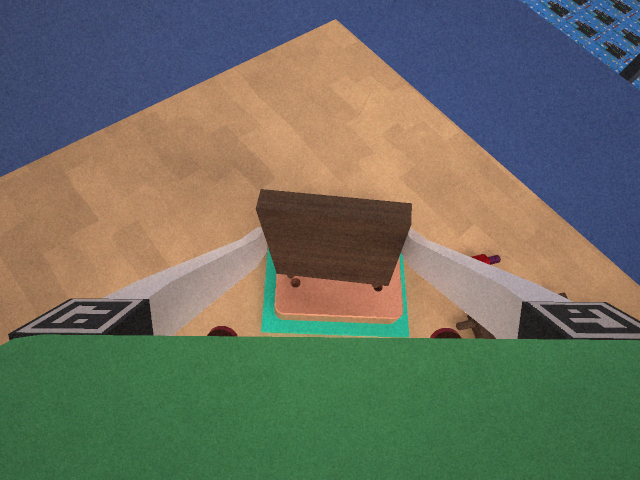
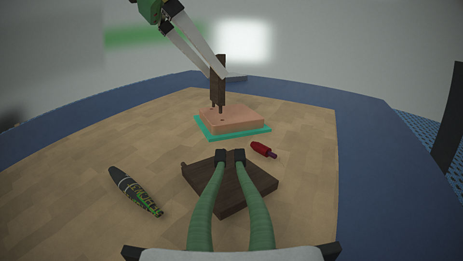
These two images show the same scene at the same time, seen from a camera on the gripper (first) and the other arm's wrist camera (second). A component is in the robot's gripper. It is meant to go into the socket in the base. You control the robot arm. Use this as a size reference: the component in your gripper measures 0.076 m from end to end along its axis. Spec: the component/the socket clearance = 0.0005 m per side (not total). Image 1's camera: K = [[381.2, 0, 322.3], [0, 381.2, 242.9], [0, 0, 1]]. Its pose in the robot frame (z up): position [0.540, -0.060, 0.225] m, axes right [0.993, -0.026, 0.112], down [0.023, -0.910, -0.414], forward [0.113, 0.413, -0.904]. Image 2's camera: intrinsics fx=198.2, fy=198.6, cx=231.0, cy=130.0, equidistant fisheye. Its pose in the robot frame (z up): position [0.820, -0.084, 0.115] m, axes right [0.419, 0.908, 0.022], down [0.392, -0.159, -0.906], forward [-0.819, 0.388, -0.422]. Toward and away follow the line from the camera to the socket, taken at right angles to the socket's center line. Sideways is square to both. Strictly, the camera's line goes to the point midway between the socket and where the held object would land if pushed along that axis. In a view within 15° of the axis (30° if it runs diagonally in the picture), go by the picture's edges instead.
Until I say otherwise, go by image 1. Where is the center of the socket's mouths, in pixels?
[337, 284]
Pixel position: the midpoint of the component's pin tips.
[332, 279]
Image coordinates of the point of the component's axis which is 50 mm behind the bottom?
[333, 237]
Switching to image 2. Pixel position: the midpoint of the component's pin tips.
[216, 110]
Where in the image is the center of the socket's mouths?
[216, 114]
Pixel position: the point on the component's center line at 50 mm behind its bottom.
[216, 74]
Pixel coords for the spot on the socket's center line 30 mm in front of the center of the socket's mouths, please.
[216, 93]
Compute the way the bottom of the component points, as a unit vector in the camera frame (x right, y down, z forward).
[-0.01, 0.96, 0.29]
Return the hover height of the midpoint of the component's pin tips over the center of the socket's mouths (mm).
4.9 mm
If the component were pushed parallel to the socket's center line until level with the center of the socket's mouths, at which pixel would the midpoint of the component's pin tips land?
[216, 113]
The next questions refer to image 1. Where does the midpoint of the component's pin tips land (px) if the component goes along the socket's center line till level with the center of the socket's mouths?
[331, 282]
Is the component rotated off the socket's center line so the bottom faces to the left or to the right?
right
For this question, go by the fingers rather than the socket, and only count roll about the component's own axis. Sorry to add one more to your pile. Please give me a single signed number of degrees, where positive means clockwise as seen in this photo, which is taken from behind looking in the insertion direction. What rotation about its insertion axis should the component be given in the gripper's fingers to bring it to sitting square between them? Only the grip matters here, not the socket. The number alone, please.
-6.4
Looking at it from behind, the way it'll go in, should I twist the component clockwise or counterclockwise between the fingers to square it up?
counterclockwise
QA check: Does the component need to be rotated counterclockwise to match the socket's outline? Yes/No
Yes
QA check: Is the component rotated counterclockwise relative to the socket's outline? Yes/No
No
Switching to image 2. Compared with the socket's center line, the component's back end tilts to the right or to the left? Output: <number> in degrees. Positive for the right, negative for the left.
0.1
